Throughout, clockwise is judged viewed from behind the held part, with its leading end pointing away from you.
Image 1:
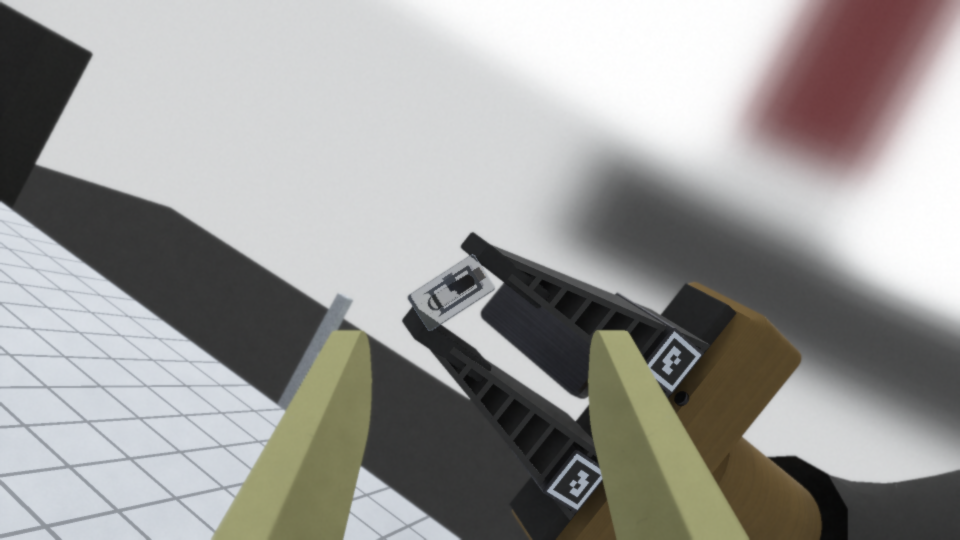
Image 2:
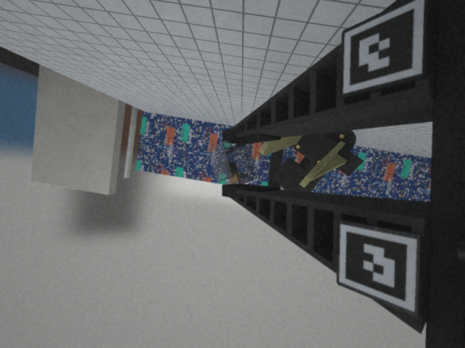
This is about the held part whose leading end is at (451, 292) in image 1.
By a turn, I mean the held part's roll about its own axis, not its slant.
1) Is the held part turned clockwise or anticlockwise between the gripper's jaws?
anticlockwise
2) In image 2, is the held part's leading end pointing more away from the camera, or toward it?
away
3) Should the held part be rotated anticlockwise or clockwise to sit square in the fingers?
clockwise
